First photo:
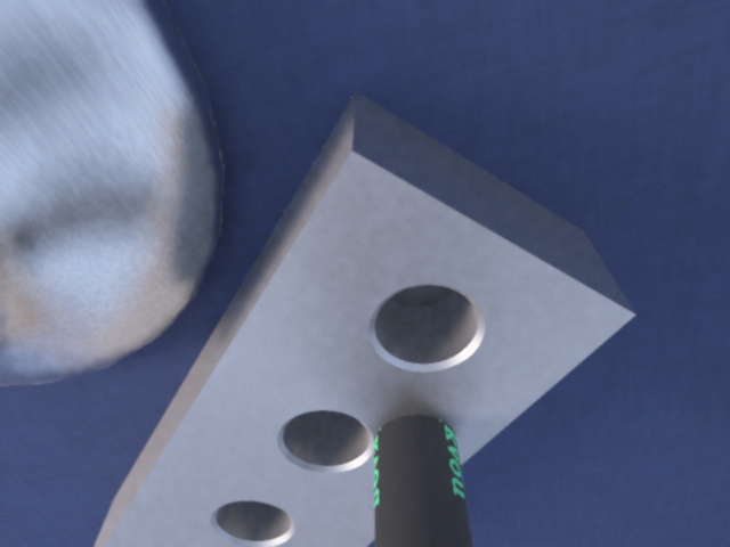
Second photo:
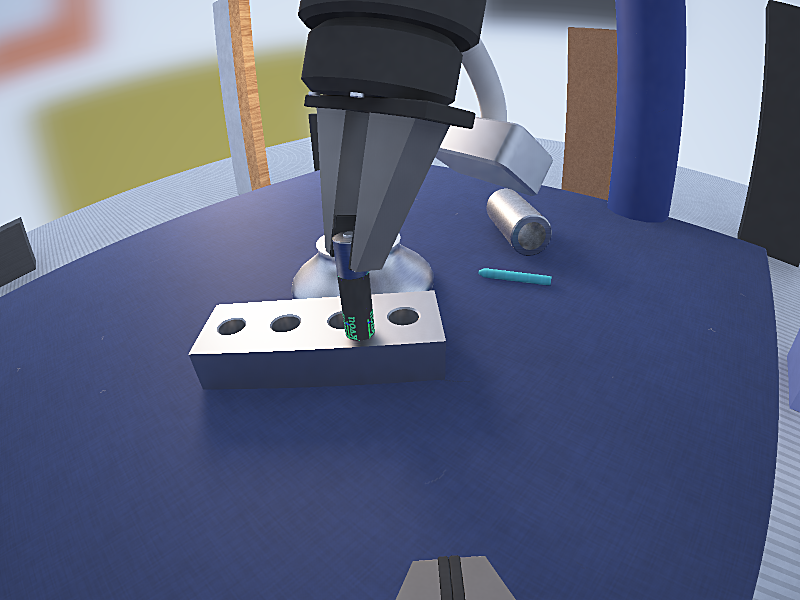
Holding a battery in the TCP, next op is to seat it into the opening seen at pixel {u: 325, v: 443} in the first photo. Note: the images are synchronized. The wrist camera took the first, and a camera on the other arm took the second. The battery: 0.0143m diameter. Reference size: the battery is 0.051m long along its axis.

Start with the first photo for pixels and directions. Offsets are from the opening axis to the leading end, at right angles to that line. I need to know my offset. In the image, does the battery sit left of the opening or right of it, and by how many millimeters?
Right of it, 15.6 mm
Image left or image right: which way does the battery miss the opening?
Image right
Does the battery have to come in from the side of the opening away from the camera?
No
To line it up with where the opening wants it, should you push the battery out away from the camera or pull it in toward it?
Push out
